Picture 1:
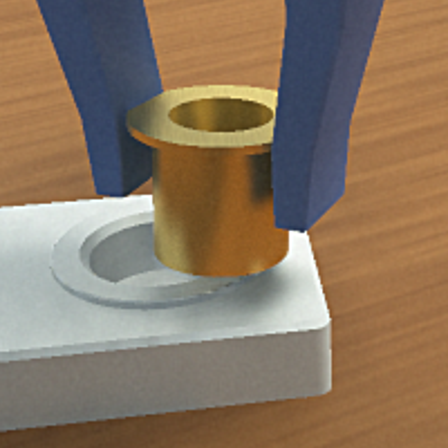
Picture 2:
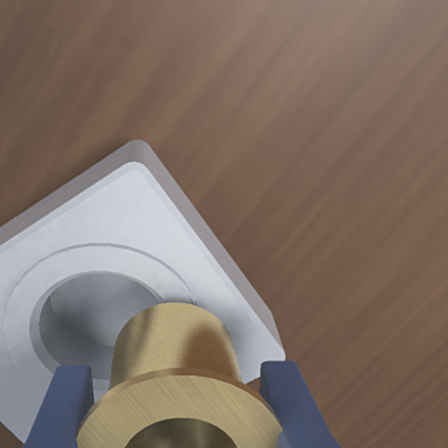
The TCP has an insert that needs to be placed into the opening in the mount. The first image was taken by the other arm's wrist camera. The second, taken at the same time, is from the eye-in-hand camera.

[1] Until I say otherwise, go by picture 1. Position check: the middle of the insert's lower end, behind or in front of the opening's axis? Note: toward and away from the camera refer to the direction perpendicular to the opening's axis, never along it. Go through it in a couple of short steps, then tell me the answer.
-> Picture 1: leading end at (221, 248), opening at (161, 246)
Picture 2: leading end at (173, 356), opening at (102, 334)
Let g be the gap along the axis, d the offset away from picture 1's camera, and s the offset to the right in picture 1
s ≈ 13.6 mm
In picture 1 it looks -1.8 mm out along the axis: 0.88 g + 0.47 d - 0.01 s = -1.8
In picture 2 it looks 2.7 mm out along the axis: 0.64 g - 0.55 d - 0.53 s = 2.7
Solving: g = 4.8 mm, d = -12.5 mm
=> In front
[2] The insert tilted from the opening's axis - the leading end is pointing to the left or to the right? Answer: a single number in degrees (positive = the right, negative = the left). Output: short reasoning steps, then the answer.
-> Leading end at (221, 248)
30 mm back along its center line: (221, 122)
If it were straight, that would be at (213, 126)
The difference has a component of 8.2 px to the right
At about 4.63 px/mm, that's 8.2 / 4.63 = 1.8 mm
Its tail end leans asin(1.8 / 30) = 3° that way, so its leading end points to the left
=> -3
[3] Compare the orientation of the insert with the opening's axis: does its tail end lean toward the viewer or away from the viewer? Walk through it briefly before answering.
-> Leading end at (221, 248)
30 mm back along its center line: (221, 122)
If it were straight, that would be at (213, 126)
The difference has a component of 3.3 px away from the viewer
At about 1.81 px/mm, that's 3.3 / 1.81 = 1.8 mm
Its tail end leans asin(1.8 / 30) = 3° that way, so its leading end points toward the viewer
=> Away
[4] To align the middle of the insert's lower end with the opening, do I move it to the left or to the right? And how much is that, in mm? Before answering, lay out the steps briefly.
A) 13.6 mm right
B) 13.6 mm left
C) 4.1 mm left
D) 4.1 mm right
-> Leading end at (221, 248), opening at (161, 246)
Gap along the axis ≈ 4.7 mm
Pushed straight in, it lands at (223, 266)
Its miss has a component of 59.7 px to the right
Scale that way ≈ 4.4 px/mm
Offset = 59.7 / 4.4 = 13.6 mm
=> B
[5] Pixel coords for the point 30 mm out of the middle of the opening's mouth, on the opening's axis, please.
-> (151, 128)
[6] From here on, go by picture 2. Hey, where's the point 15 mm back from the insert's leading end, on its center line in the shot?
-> (176, 400)
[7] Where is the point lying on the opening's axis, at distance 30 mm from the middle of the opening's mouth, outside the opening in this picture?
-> (85, 436)
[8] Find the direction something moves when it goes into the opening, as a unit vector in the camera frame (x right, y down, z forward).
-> [0.00, -0.33, 0.94]
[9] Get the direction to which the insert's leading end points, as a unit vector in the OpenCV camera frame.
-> [-0.01, -0.25, 0.97]
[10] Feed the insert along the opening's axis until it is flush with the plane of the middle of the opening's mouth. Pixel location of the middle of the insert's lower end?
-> (173, 343)
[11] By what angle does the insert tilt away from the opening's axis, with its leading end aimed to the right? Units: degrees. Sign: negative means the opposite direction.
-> -1
